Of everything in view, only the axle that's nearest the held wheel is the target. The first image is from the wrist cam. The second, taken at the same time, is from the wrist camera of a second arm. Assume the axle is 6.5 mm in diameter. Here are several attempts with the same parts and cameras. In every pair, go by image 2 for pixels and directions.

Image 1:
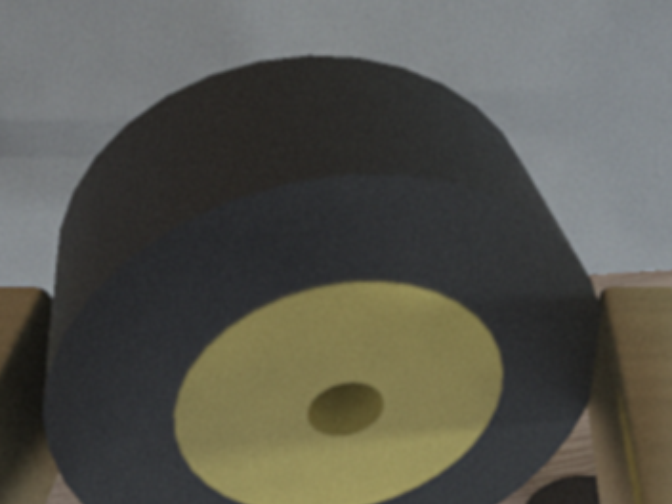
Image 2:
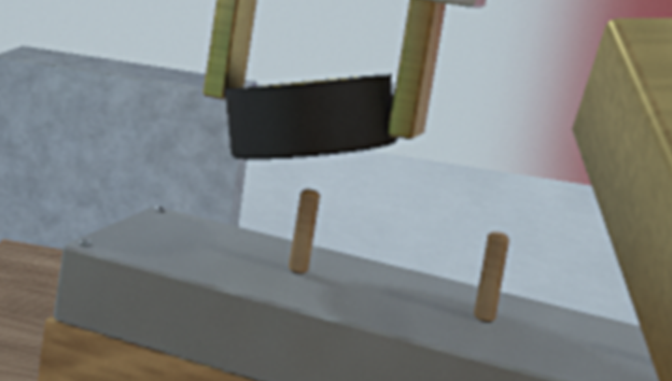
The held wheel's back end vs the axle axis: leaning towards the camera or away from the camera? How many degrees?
away, 5°
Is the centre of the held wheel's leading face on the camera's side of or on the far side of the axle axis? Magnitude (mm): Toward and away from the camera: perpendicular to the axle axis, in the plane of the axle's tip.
camera's side, 2.6 mm
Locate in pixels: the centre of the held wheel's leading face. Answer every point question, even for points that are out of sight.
(314, 149)
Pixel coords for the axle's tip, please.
(311, 190)

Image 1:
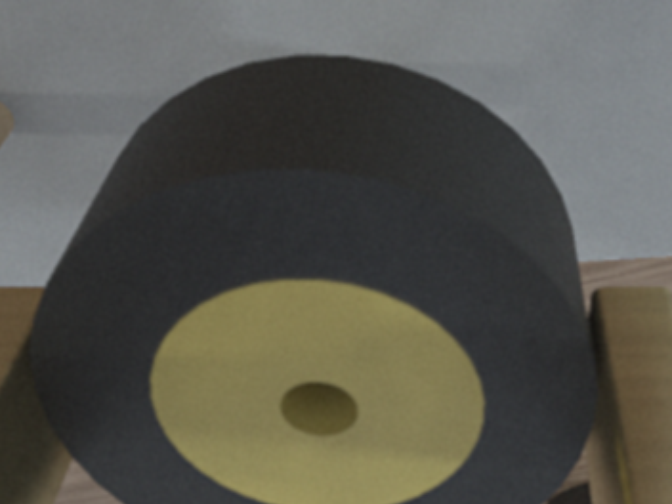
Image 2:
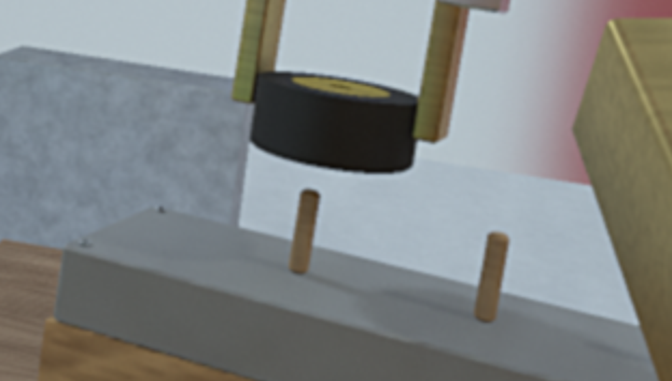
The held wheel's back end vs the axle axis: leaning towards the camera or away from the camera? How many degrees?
towards, 1°
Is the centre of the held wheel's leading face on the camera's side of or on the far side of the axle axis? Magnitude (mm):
far side, 1.4 mm
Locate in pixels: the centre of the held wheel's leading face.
(330, 152)
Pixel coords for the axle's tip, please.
(311, 190)

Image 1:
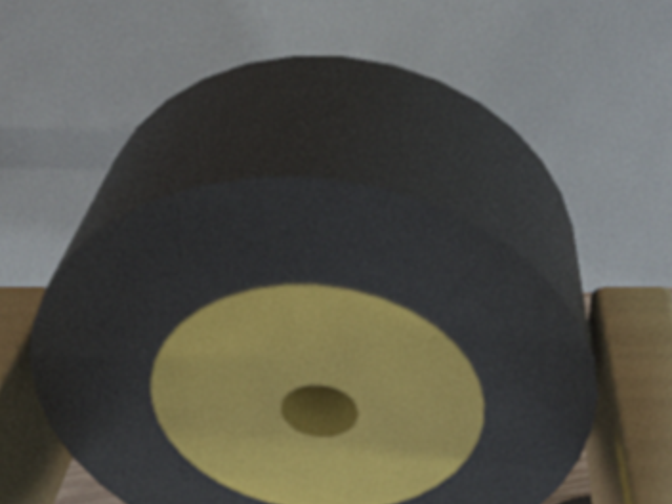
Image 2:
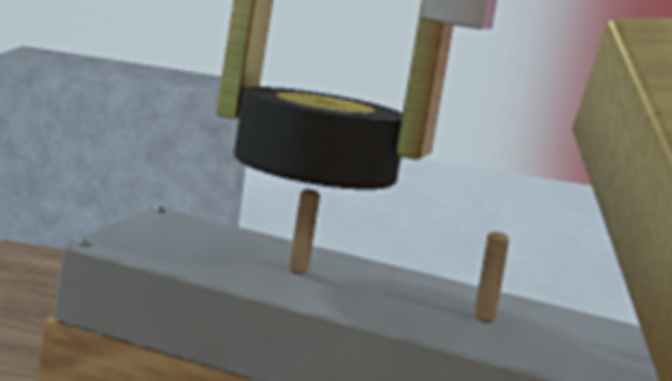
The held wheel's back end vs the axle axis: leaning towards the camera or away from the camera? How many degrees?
0°
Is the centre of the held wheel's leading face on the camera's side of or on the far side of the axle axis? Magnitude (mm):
0.0 mm
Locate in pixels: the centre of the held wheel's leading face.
(314, 168)
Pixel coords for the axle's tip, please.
(311, 190)

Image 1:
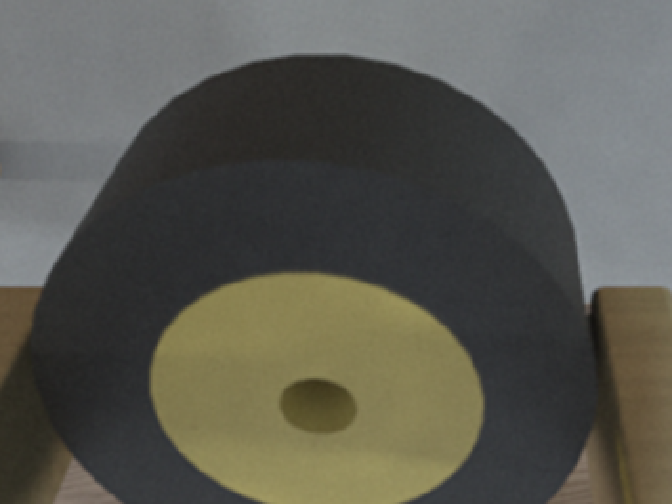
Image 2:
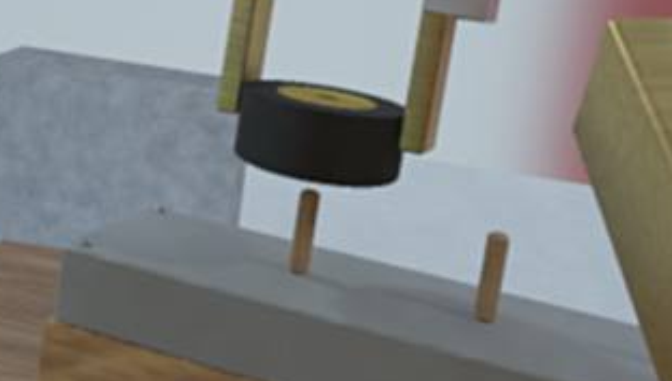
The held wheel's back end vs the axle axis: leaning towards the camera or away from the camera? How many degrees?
towards, 2°
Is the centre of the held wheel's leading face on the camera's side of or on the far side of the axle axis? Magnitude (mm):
camera's side, 2.4 mm
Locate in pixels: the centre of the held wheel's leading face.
(315, 163)
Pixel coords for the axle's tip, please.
(311, 190)
